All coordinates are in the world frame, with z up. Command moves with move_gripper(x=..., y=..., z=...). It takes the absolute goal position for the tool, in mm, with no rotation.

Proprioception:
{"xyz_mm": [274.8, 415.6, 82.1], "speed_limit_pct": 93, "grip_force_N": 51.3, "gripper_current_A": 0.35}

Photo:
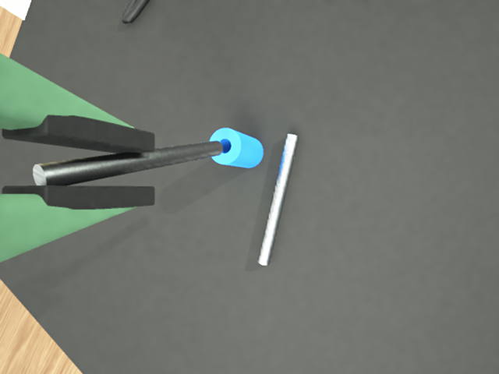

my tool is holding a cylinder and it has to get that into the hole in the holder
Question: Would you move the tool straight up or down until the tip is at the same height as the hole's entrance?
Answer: move_gripper(x=274.8, y=415.6, z=71.1)
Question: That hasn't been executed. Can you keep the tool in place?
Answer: move_gripper(x=274.8, y=415.6, z=82.1)
